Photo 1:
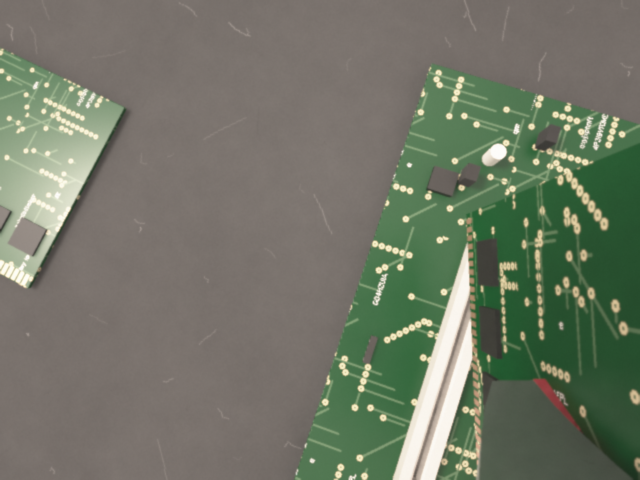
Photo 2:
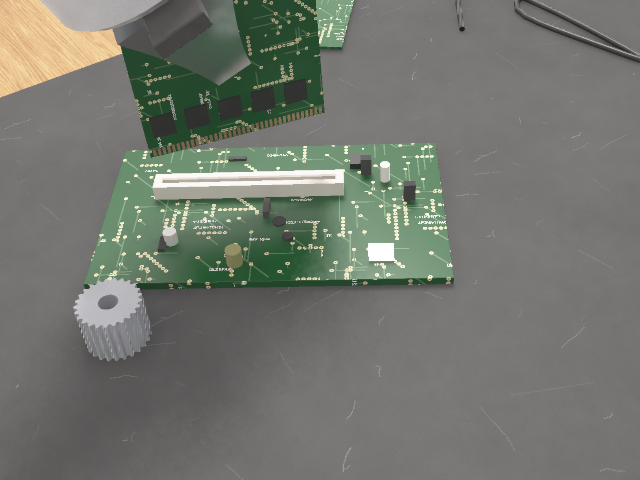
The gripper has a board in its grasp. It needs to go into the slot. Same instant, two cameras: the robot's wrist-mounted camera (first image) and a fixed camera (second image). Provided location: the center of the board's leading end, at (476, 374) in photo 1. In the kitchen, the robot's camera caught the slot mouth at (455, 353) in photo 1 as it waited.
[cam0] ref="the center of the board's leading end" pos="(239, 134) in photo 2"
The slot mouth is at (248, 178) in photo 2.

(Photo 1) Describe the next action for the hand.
Roll the board 20° clockwise, as seen from its back end. Move the board 0.9 mm right and 1.2 mm up in the image. Then guide it straight in.
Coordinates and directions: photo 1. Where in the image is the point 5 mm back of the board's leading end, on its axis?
(483, 379)
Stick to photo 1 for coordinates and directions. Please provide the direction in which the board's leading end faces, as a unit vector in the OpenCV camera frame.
[0.03, 0.06, 1.00]
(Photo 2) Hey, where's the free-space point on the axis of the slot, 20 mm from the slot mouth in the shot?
(243, 141)
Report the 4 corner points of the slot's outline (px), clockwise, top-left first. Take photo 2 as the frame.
(164, 178), (333, 174), (333, 178), (164, 182)
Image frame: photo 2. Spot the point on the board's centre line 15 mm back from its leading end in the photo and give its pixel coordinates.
(234, 105)
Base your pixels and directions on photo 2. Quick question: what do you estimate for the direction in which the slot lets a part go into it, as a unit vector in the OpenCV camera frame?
[0.05, 0.73, 0.68]
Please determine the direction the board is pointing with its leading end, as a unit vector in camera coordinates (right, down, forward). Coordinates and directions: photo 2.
[0.07, 0.71, 0.71]
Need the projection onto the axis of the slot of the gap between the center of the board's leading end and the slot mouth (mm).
23.5
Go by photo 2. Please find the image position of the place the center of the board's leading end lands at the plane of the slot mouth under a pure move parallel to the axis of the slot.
(245, 177)
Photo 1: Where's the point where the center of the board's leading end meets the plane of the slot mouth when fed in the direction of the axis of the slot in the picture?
(452, 358)
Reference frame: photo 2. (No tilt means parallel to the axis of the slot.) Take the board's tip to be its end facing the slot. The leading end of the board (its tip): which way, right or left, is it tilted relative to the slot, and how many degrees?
Right, 2°
